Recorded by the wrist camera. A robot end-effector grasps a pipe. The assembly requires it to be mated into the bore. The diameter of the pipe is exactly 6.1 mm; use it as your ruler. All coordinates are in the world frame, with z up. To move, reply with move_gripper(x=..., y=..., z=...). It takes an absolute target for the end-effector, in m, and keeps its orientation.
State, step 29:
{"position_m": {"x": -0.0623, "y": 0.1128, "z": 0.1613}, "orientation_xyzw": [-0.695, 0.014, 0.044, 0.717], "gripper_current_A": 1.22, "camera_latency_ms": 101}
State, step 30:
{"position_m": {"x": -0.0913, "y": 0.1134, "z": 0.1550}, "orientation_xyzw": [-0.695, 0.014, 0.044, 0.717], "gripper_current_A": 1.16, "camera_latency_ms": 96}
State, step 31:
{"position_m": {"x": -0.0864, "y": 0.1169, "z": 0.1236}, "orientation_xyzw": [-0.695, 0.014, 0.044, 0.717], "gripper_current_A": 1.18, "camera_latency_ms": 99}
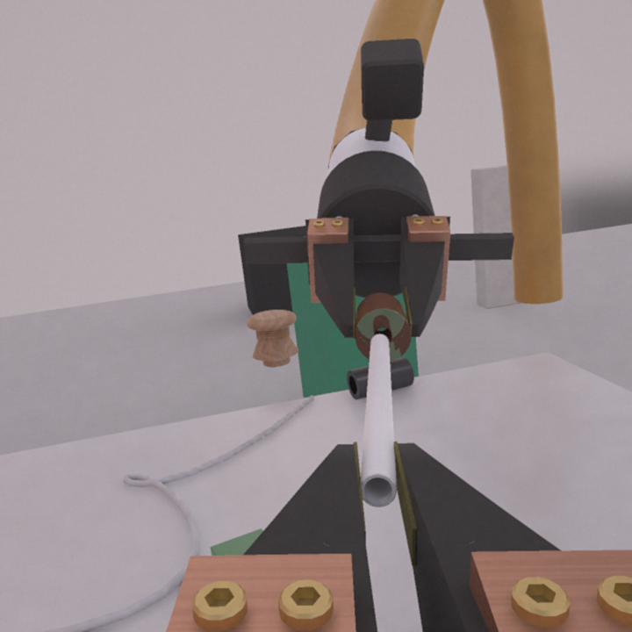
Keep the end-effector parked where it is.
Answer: move_gripper(x=-0.0864, y=0.1169, z=0.1236)
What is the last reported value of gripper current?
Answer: 1.18 A
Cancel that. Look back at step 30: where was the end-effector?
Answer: {"x": -0.0913, "y": 0.1134, "z": 0.1550}
